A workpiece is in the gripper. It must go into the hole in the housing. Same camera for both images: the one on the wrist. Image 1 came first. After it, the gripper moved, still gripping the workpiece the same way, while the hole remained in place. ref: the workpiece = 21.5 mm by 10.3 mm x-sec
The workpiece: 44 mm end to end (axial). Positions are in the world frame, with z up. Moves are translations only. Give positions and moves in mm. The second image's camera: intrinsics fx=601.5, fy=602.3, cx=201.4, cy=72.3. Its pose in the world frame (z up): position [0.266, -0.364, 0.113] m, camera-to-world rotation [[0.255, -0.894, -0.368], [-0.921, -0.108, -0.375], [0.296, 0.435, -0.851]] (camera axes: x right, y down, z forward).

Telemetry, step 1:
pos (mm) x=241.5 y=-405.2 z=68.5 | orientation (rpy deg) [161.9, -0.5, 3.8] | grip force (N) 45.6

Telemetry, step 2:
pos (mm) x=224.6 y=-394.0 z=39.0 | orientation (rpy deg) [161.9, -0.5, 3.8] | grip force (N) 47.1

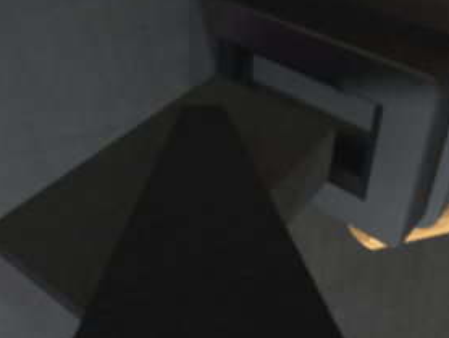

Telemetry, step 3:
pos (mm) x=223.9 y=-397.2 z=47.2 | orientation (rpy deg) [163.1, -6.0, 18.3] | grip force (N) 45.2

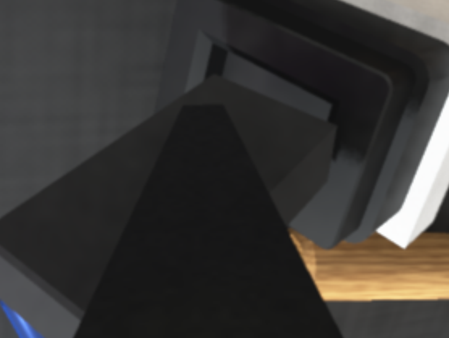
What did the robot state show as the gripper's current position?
x=223.9 y=-397.2 z=47.2
